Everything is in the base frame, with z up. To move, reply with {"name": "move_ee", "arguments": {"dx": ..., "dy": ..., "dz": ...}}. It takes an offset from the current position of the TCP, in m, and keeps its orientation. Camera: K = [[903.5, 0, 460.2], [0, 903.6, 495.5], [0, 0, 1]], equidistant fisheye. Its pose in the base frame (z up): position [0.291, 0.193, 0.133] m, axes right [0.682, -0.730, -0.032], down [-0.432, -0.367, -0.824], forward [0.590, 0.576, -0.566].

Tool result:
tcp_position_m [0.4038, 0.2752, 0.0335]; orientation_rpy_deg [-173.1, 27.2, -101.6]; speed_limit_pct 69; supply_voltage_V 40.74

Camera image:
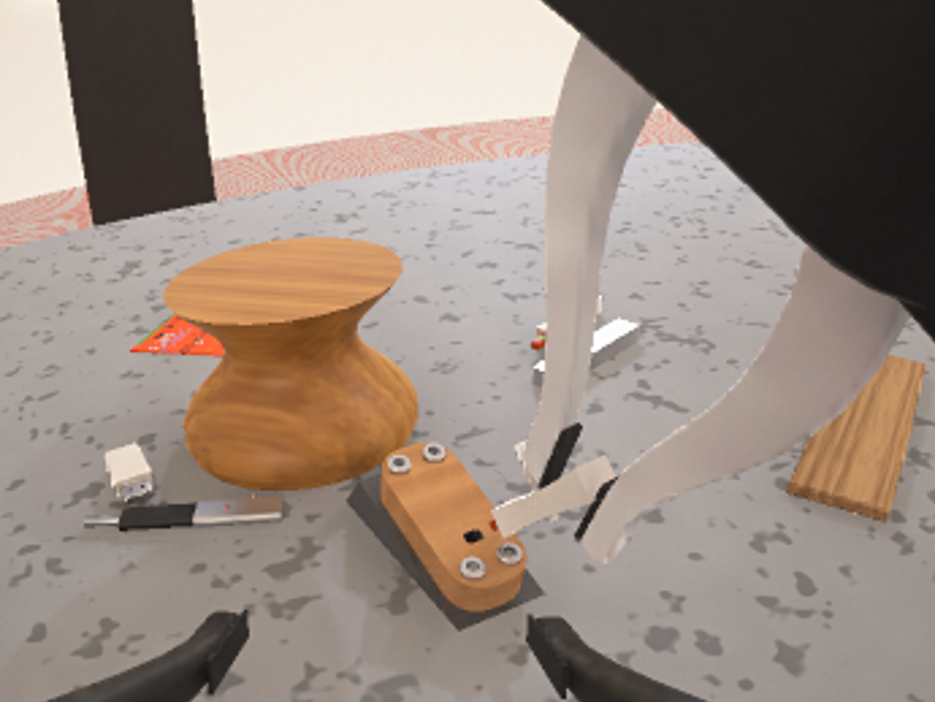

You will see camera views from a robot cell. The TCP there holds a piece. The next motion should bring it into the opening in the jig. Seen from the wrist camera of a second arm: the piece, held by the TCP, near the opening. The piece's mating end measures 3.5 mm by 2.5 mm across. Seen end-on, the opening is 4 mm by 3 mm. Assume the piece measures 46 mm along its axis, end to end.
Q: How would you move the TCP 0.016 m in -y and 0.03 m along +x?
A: {"name": "move_ee", "arguments": {"dx": 0.0300, "dy": -0.0160, "dz": 0.0000}}
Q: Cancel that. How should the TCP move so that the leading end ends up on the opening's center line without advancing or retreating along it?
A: {"name": "move_ee", "arguments": {"dx": -0.0044, "dy": 0.0026, "dz": 0.0003}}
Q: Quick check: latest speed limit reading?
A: 69%
